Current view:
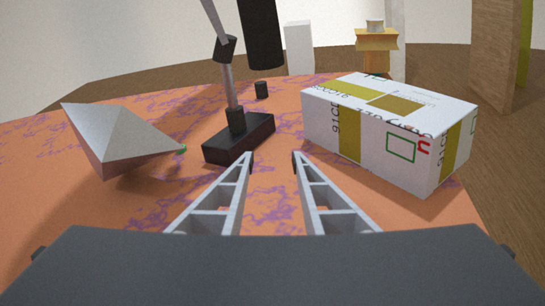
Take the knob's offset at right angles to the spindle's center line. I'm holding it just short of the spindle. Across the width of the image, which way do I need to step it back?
To the right.
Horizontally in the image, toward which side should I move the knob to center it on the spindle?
The right.
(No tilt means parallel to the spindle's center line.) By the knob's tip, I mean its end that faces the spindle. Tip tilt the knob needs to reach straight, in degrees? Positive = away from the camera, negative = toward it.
-9°
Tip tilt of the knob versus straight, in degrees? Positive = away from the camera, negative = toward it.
+9°
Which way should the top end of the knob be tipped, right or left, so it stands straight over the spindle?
It should be tipped left.
